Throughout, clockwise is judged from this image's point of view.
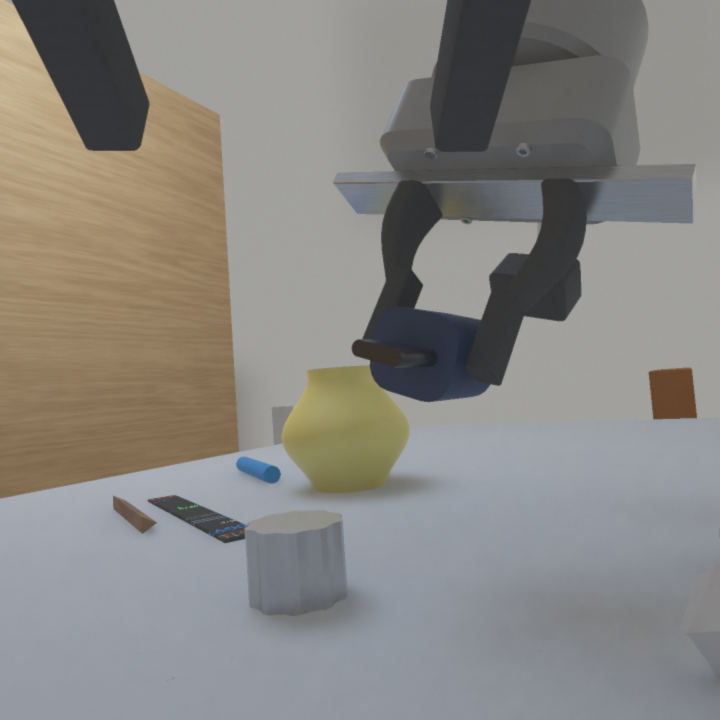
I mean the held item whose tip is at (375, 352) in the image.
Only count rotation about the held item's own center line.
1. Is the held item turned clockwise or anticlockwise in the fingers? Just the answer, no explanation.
Clockwise
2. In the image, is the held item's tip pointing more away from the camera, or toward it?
Toward
